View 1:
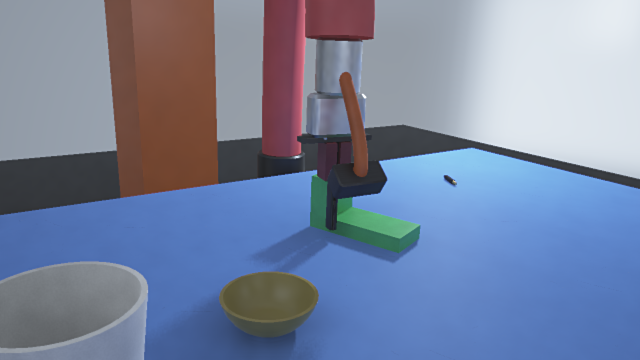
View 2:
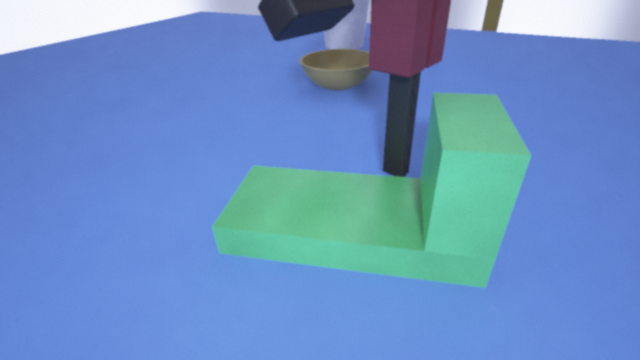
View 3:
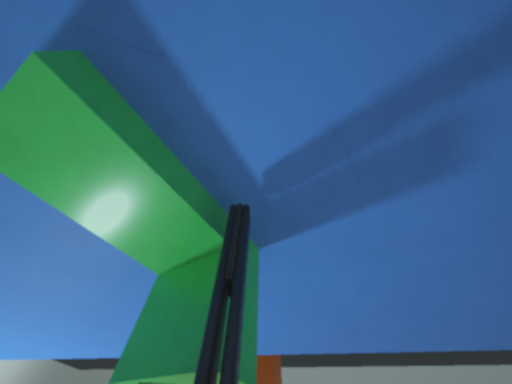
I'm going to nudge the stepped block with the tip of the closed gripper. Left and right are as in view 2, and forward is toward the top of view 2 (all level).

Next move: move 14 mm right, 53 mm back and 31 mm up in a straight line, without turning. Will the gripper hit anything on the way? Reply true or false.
true
